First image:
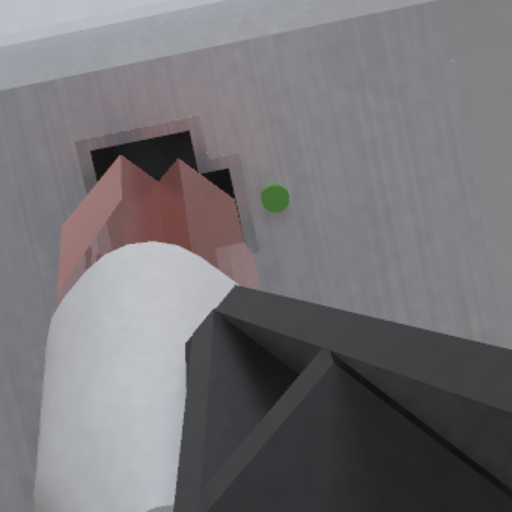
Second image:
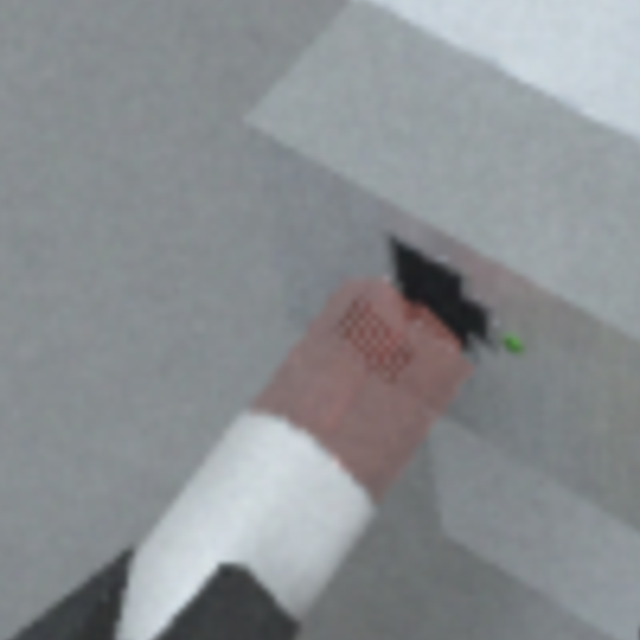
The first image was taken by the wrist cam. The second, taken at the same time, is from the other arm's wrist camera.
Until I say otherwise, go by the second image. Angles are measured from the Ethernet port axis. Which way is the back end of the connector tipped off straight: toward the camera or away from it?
The back end is tipped away from the camera.
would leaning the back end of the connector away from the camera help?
no
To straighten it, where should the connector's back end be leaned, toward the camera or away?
It should be leaned toward the camera.
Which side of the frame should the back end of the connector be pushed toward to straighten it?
Left
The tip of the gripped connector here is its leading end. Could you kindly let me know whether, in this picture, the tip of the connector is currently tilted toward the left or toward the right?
The tip is tilted toward the left.
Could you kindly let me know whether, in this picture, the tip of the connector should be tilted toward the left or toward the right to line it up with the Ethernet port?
The tip should be tilted toward the right.
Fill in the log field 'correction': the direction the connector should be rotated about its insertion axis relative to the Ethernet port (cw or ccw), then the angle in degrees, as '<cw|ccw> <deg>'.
cw 40
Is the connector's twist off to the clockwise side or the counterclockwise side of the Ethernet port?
counterclockwise
